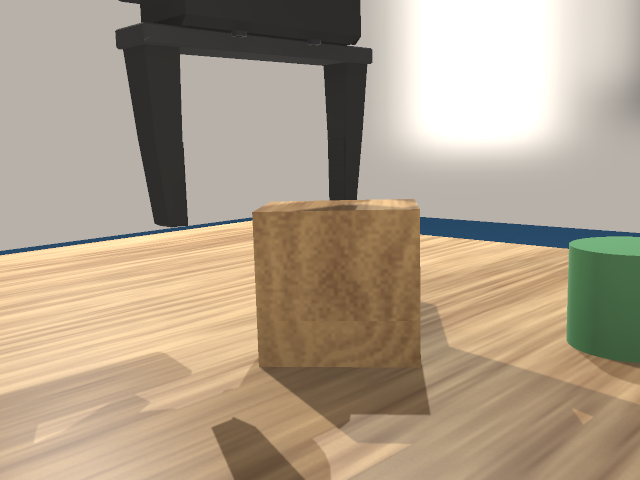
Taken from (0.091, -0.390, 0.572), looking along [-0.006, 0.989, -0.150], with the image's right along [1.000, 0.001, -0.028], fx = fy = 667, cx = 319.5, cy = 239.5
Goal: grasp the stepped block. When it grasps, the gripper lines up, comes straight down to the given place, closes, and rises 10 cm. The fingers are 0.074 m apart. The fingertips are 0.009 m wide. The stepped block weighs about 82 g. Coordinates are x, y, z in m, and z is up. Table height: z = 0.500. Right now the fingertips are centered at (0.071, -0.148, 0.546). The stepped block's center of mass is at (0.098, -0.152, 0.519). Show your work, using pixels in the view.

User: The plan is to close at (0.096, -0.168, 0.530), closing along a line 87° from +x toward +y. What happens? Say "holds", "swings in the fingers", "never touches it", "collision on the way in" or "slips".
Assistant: Open fingertips: (334, 288) and (341, 246)
Their height above the table: 0.030 m
Way in: clear.
The fingers overlap it by 0.020 m from their tips.
Width at the pads: 0.034 m
Once gripped, the pads press on it head-on.
Weight: about 82 g
Center of mass: (343, 285), 0.015 m horizontally from the middle of where it's gripped
The pads can hold that.
Answer: holds
